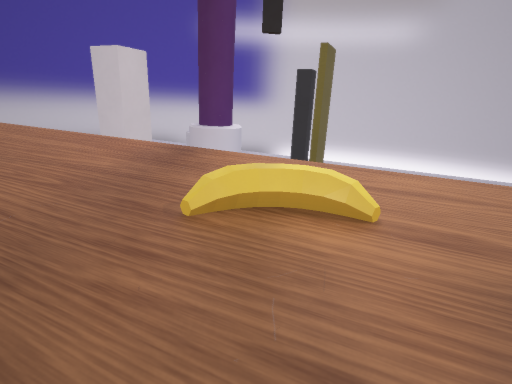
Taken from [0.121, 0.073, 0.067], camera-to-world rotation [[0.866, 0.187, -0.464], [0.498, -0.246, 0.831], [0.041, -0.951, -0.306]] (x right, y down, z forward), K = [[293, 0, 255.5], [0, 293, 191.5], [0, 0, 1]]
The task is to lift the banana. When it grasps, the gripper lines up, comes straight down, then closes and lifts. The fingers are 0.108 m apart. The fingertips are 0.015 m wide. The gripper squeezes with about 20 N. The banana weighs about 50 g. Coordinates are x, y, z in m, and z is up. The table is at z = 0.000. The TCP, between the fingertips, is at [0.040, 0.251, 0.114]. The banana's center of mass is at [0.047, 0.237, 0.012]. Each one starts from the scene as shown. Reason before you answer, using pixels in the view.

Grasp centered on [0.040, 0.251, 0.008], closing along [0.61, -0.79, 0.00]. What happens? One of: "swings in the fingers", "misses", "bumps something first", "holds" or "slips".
Open fingertips: [264, 169] and [299, 218]
Their height above the table: 0.008 m
Way in: clear.
The fingers overlap it by 0.018 m from their tips.
Width at the pads: 0.030 m
Once gripped, the pads press on it head-on.
Weight: about 50 g
Center of mass: [279, 188], 0.006 m horizontally from the middle of where it's gripped
The pads can hold that.
Answer: holds

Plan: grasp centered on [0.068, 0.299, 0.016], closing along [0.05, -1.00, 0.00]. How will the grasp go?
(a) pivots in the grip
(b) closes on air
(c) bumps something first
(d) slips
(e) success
Open fingertips: [319, 185] and [350, 158]
Their height above the table: 0.016 m
Way in: a finger hits the banana at [310, 171].
Answer: c

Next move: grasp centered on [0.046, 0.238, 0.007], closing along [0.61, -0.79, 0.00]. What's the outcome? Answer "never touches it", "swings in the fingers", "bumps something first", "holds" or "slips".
Open fingertips: [264, 174] and [301, 231]
Their height above the table: 0.007 m
Way in: clear.
The fingers overlap it by 0.018 m from their tips.
Width at the pads: 0.030 m
Once gripped, the pads press on it about 5° from head-on.
Weight: about 50 g
Center of mass: [279, 188], 0.006 m horizontally from the middle of where it's gripped
The pads can hold that.
Answer: holds
